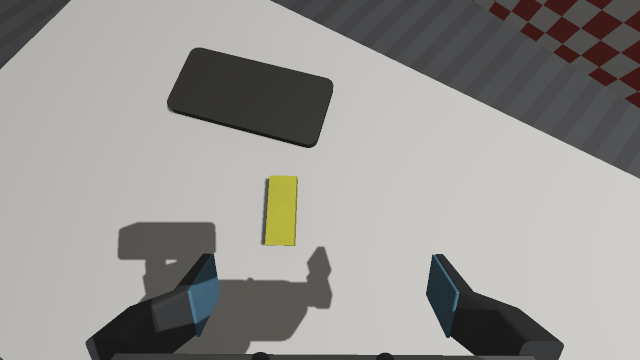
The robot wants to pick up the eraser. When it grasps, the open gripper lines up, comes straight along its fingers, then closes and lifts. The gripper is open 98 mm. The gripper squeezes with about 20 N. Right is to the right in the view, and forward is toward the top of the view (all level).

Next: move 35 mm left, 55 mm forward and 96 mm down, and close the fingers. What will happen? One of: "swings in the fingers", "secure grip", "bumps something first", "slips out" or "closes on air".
secure grip

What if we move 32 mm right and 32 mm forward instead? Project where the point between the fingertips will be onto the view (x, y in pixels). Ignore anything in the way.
(387, 206)

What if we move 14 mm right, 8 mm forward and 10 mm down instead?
(349, 256)

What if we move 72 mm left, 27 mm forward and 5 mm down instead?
(180, 218)

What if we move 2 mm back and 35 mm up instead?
(322, 286)

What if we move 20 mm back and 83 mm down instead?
(322, 294)

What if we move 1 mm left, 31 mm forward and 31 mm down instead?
(320, 216)

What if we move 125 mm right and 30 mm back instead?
(612, 346)

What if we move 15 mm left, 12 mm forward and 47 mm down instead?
(299, 248)
